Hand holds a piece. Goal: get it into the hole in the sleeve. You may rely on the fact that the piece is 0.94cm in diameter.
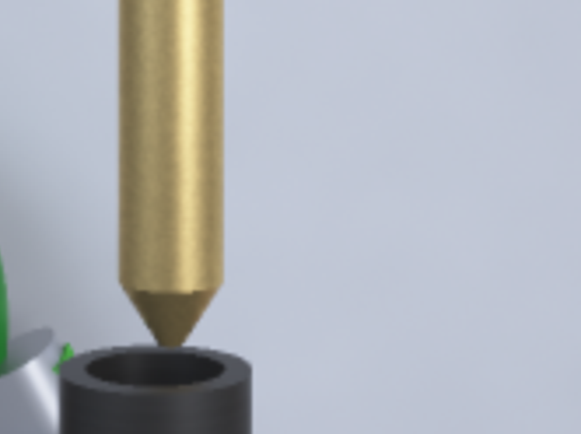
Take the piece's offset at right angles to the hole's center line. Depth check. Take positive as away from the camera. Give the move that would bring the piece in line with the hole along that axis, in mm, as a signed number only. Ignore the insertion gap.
-5
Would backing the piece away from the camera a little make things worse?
Yes
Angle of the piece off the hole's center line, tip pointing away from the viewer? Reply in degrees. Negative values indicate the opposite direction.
0
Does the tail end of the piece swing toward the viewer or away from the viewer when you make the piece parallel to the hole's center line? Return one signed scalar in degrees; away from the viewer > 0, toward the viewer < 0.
0
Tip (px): (170, 344)
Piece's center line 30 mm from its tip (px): (171, 8)
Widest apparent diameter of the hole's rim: 140 px
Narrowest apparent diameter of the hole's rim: 36 px
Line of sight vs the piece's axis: 76°
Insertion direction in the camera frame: [0.00, 1.00, 0.02]
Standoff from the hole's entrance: 1 mm
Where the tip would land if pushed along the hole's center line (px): (170, 355)
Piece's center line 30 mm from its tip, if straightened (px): (171, 8)
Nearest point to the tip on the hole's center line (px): (155, 356)
